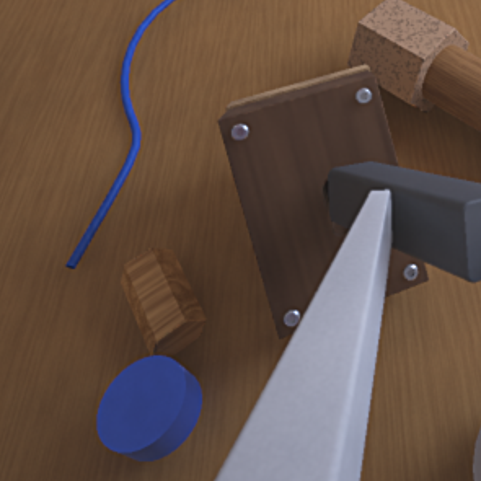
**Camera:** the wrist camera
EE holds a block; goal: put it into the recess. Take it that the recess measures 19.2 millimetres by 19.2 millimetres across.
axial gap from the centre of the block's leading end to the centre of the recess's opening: 6.5 mm
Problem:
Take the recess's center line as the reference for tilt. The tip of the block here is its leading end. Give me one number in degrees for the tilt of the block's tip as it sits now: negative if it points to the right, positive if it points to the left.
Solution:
+22°
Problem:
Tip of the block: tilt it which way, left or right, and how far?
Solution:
22° to the right
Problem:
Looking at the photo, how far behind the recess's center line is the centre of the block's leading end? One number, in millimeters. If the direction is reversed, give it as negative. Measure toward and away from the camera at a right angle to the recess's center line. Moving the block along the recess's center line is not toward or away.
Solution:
-5.3
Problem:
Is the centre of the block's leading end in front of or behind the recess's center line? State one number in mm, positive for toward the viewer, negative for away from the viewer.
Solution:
5.3
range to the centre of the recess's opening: 20.2 cm
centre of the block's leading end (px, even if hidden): (353, 191)
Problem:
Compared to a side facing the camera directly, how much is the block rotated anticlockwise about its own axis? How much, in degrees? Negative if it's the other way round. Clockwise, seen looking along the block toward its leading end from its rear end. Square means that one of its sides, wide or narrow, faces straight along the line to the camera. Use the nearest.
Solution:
25
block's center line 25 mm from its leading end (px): (391, 202)
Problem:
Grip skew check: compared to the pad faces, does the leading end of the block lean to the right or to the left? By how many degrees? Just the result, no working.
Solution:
34 degrees left
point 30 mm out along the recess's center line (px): (365, 231)
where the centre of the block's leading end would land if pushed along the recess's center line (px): (351, 185)
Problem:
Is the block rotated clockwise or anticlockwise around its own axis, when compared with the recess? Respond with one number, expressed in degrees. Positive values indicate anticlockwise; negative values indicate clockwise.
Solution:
-13
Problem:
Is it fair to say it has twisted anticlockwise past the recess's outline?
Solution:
No
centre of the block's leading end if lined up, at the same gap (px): (358, 206)
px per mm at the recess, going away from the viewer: 3.0
